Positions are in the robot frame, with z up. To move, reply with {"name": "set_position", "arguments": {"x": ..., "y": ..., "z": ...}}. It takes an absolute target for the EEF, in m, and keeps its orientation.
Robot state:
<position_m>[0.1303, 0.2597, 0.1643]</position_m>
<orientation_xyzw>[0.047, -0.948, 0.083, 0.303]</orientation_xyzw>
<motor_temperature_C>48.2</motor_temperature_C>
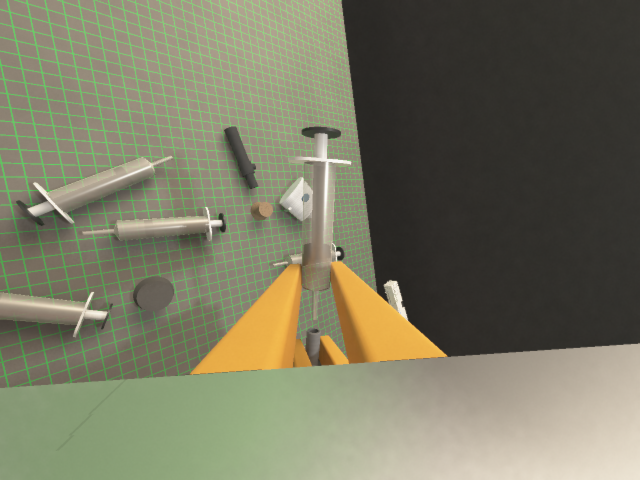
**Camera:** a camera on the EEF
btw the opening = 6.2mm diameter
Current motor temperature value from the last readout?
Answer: 48.2 C
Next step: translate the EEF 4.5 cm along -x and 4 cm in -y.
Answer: {"name": "set_position", "arguments": {"x": 0.0853, "y": 0.2197, "z": 0.1643}}
